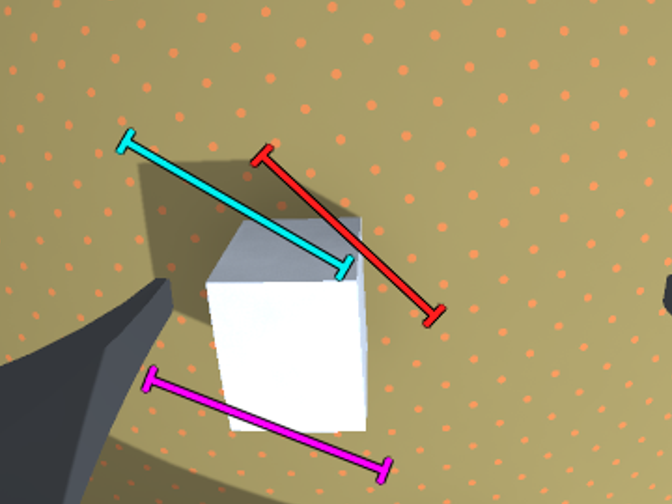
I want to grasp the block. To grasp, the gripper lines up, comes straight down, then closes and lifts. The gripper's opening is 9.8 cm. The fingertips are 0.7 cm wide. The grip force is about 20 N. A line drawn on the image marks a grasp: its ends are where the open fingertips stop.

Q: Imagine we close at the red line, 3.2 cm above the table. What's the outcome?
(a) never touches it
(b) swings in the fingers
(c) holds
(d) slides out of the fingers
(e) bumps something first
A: d
